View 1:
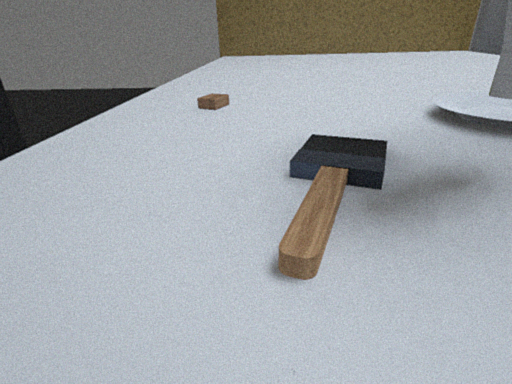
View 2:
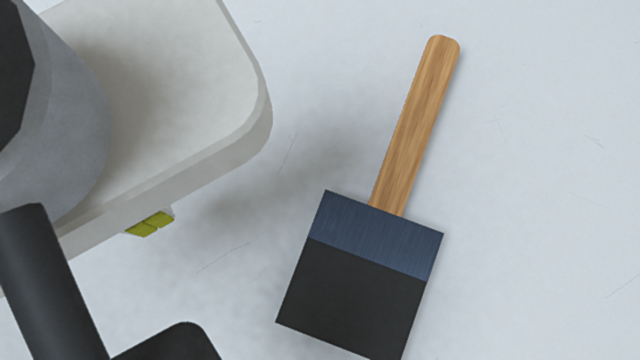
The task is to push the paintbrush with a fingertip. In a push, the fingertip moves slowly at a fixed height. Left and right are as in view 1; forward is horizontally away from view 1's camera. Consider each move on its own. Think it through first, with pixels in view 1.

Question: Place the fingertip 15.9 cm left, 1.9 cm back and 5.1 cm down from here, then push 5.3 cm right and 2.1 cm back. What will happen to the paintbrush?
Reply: Center of mass: (335, 171)
Path: (261, 190) to (353, 204)
Looking along the push, its line passes 4.2 cm right of the center of mass.
Pushing on the right turns it counterclockwise.
Answer: It slides, and turns counterclockwise by about 25° (seen from above).

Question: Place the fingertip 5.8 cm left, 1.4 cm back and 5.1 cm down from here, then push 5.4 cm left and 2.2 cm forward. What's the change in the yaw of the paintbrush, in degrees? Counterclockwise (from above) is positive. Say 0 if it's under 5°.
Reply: Center of mass: (335, 171)
Path: (416, 183) to (326, 172)
The line of the push goes through the center of mass.
That leaves almost no lever to turn it.
Answer: 0
